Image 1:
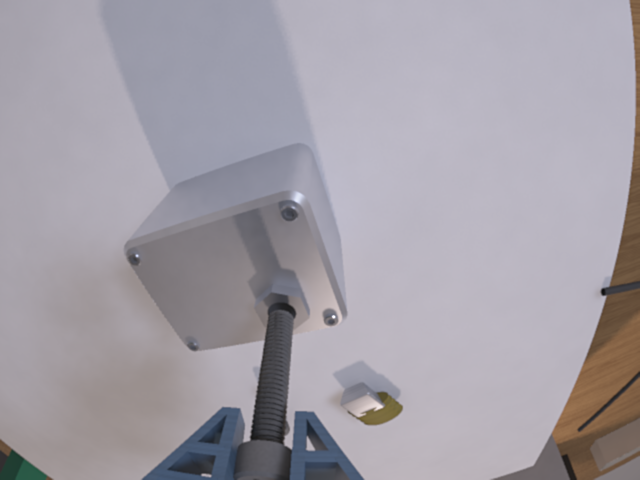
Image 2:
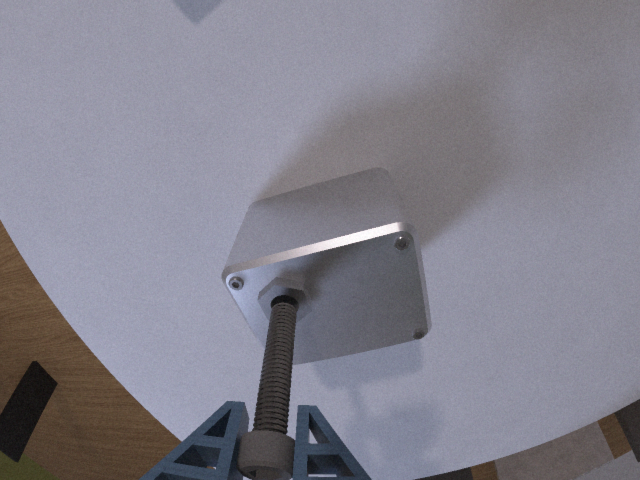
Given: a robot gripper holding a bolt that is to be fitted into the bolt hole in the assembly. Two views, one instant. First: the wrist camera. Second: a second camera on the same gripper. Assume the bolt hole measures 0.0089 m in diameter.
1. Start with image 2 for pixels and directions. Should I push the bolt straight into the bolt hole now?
Yes. It's lined up and straight, so guide it straight in.
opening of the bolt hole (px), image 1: [281, 313]
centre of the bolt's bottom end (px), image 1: [281, 319]
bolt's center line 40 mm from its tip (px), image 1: [267, 439]
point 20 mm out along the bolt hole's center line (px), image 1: [275, 364]
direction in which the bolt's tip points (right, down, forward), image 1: [0.01, -0.52, 0.85]
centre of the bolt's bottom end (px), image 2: [284, 311]
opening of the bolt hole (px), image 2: [284, 305]
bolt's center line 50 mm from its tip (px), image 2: [265, 469]
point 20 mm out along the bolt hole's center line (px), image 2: [278, 355]
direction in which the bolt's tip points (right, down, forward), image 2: [0.01, -0.52, 0.85]
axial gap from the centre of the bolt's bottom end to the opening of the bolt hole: 2.6 mm
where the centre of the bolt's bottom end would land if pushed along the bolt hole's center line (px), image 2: [284, 305]
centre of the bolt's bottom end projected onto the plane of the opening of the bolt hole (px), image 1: [281, 313]
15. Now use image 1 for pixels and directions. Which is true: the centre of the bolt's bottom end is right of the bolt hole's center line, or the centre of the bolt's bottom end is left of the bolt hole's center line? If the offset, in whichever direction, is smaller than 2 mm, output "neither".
neither
